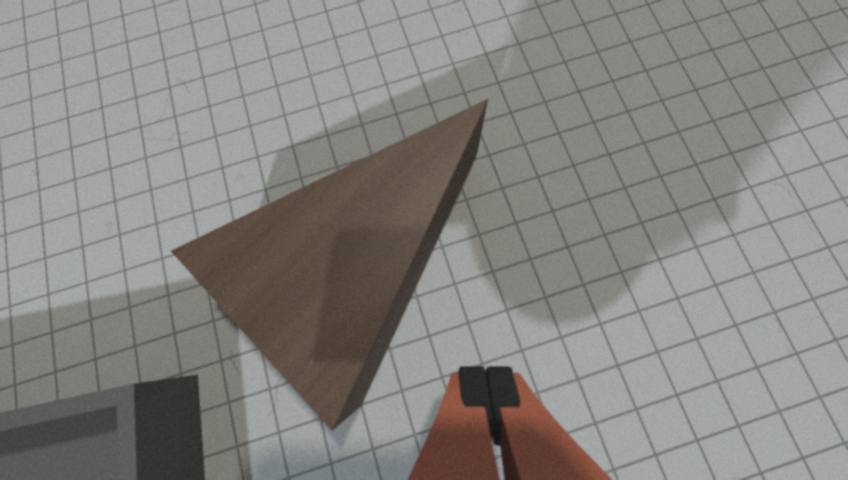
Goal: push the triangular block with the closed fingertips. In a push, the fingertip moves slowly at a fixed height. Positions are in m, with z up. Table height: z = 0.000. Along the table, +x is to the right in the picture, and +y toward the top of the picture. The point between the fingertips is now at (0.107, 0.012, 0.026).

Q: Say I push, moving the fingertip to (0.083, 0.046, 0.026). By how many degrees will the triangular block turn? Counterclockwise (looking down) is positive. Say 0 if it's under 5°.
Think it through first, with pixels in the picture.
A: The push goes from (484, 378) to (381, 232).
In the picture, it goes mostly up.
The center of mass is at (349, 262). Projected to the push's height, it's at (340, 255).
The push's line passes right of the center of mass.
Pushing up, right of the center of mass, turns it counterclockwise.
Answer: 14
